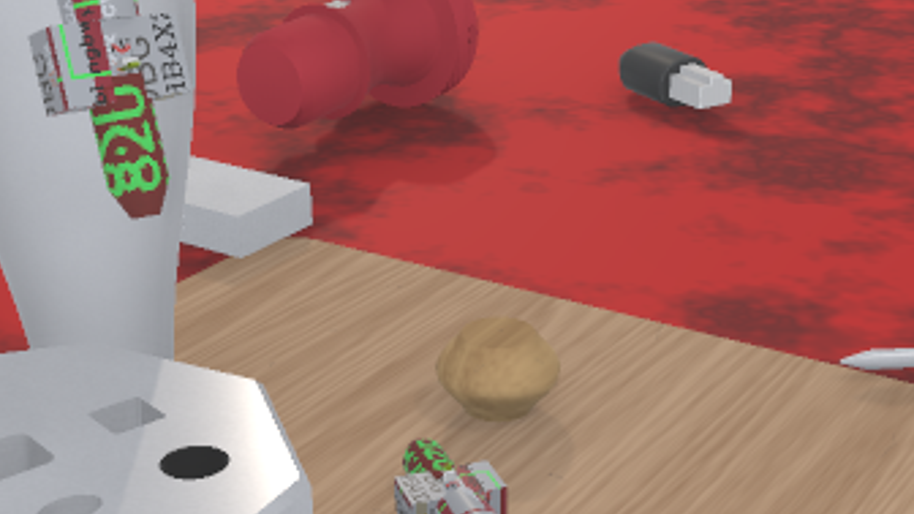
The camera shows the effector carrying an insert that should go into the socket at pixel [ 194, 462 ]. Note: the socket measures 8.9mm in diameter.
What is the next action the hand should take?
Swing the insert's rear end 6 degrees to the right and 20 degrees nearer to the camera, pivoting on its lower end. Move the insert 2.6 mm to the right and 5.8 mm nearer to the camera. Then push it straight in.
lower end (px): (146, 216)
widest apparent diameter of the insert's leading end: 29 px
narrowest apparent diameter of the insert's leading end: 0 px
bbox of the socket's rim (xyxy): [160, 446, 227, 478]
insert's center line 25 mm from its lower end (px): (100, 12)
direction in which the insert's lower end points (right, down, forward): [0.19, 0.96, 0.21]
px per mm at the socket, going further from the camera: 3.6
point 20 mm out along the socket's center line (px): (179, 324)
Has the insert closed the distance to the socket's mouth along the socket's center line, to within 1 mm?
no
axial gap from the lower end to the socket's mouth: 32.5 mm
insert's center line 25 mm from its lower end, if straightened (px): (122, 14)
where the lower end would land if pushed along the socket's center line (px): (172, 444)
